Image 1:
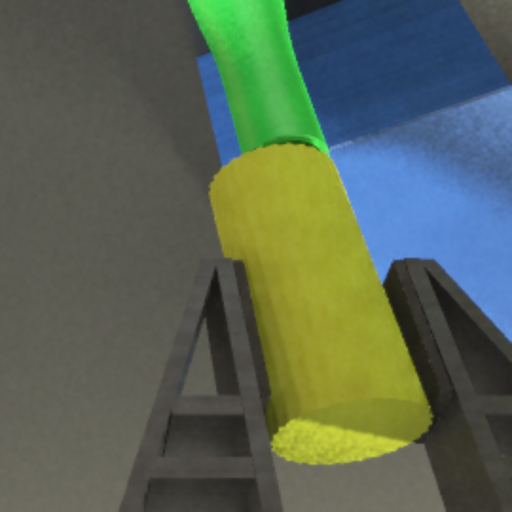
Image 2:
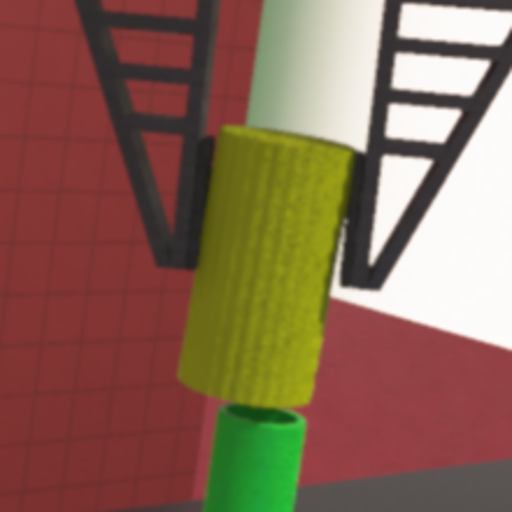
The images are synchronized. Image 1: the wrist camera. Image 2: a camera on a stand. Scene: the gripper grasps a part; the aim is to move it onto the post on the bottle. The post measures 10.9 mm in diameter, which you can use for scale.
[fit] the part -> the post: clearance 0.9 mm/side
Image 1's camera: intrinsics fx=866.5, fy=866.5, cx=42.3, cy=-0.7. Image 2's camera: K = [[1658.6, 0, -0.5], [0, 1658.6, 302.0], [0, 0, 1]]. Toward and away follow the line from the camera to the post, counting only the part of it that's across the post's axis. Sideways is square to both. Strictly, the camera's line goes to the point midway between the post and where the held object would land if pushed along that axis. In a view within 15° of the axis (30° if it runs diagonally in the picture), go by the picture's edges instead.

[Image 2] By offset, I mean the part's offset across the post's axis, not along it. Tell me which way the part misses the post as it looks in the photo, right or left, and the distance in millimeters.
Left, 2.7 millimeters
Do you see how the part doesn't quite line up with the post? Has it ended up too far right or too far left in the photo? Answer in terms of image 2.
It's ended up too far left.
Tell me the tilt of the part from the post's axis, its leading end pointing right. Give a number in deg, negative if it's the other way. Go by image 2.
-2
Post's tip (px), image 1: (287, 162)
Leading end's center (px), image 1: (272, 183)
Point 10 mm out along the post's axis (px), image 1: (307, 227)
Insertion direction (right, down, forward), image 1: [-0.03, -0.65, 0.76]
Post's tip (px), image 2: (262, 414)
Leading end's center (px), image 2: (243, 386)
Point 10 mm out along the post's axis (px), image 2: (274, 334)
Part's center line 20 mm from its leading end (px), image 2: (272, 226)
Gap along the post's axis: 3.1 mm
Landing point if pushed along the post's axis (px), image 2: (240, 411)
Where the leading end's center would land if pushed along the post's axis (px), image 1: (266, 164)
